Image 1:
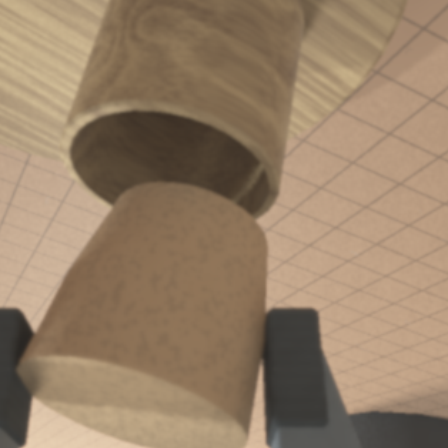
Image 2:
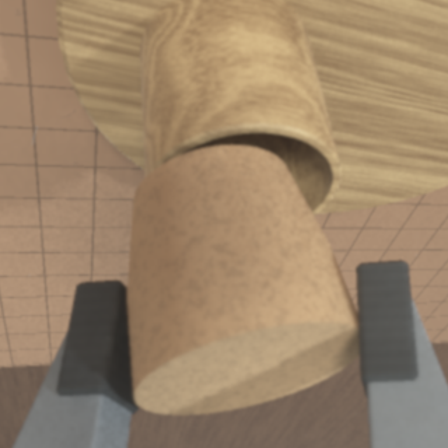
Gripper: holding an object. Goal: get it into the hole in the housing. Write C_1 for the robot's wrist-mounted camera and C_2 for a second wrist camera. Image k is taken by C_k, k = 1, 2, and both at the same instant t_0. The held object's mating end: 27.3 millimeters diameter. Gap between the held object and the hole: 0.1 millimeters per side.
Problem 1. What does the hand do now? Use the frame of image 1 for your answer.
Swing the object's back end 5 deg right and 3 deg to the far side, pivoting on its leading end. Shift the object 4.7 mm left and 6.4 mm to the near side. Then guide it straight in.
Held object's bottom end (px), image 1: [190, 233]
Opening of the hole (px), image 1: [168, 176]
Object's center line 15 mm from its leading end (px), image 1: [159, 326]
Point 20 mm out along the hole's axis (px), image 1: [135, 311]
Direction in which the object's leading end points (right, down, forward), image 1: [0.26, -0.81, 0.53]
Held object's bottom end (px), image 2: [213, 194]
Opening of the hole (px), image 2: [246, 190]
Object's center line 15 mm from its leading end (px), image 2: [235, 288]
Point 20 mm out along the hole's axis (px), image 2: [262, 307]
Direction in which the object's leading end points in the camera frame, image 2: [-0.26, -0.82, 0.50]
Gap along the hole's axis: 4.3 mm
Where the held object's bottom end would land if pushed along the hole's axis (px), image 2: [210, 170]
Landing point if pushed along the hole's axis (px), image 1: [195, 207]
